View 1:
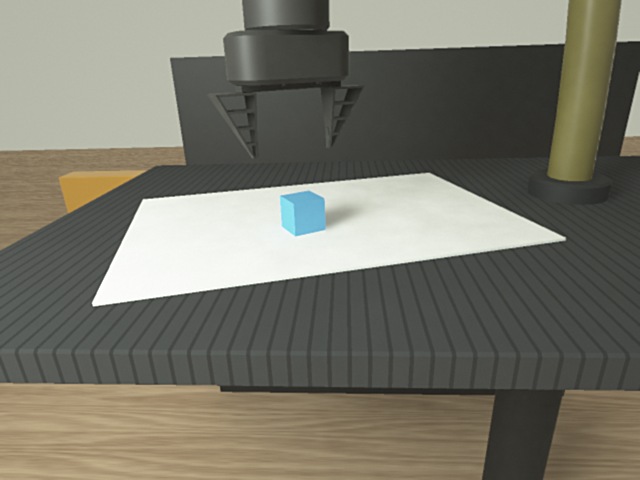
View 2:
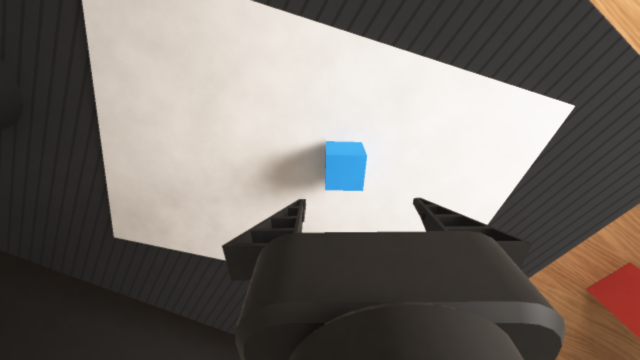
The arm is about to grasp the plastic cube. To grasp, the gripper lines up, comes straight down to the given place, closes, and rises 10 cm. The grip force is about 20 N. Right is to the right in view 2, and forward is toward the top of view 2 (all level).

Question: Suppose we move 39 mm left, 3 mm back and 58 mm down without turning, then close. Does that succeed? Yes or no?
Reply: No

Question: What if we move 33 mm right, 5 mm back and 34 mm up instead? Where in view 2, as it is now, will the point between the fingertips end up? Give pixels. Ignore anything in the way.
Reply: (420, 239)

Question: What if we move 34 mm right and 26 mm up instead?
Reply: (418, 224)

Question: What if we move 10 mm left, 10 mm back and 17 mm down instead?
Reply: (342, 199)

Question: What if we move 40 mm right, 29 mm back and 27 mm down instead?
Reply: (399, 213)

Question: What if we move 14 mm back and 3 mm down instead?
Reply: (357, 214)

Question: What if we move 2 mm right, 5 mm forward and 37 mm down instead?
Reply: (356, 171)
